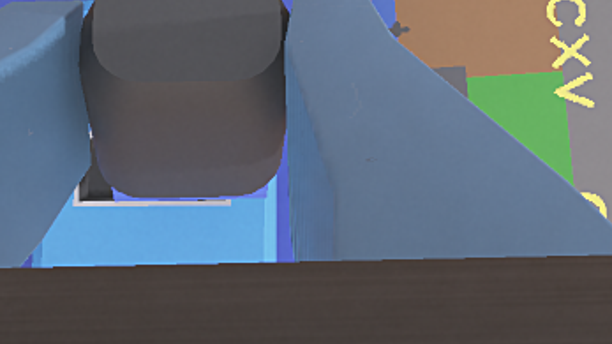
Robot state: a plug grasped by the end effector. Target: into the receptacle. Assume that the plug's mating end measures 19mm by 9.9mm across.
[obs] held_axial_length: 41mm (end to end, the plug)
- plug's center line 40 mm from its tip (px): (187,28)
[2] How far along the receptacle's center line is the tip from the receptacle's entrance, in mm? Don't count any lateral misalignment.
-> Unclear when looking along the axis: roughly 0 to 11 mm. A look from the side would help.
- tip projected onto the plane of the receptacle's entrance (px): (195,161)
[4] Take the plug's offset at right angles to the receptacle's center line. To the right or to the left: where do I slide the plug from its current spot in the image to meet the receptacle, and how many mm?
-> To the left, 5.7 mm
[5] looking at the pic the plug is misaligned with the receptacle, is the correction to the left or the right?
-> to the left
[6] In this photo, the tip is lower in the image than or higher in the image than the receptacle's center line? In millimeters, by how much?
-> lower, 0.1 mm
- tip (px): (191,163)
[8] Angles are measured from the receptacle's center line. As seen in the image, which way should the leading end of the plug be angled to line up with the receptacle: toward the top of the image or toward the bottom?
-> top
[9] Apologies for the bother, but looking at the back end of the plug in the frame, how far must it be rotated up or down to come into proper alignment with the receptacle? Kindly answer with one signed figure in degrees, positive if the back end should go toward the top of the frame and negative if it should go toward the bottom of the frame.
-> -21°
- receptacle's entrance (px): (153,161)
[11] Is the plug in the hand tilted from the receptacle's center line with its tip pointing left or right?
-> left
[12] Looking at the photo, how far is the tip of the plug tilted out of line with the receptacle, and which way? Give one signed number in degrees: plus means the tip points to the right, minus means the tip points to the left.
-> -3°
